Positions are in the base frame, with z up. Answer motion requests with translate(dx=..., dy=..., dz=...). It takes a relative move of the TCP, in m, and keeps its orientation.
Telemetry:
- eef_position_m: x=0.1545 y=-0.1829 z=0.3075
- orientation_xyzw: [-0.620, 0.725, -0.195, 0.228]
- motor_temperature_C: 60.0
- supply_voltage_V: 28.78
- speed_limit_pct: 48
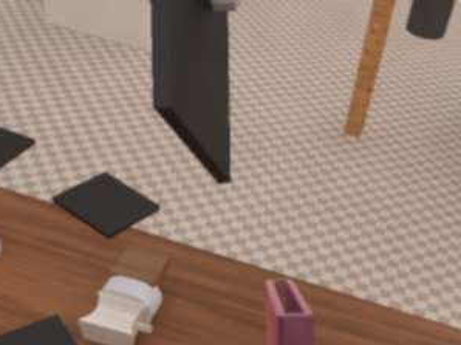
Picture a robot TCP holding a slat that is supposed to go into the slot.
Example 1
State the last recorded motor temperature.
60.0 C

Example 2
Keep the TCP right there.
translate(dx=0.0000, dy=0.0000, dz=0.0000)
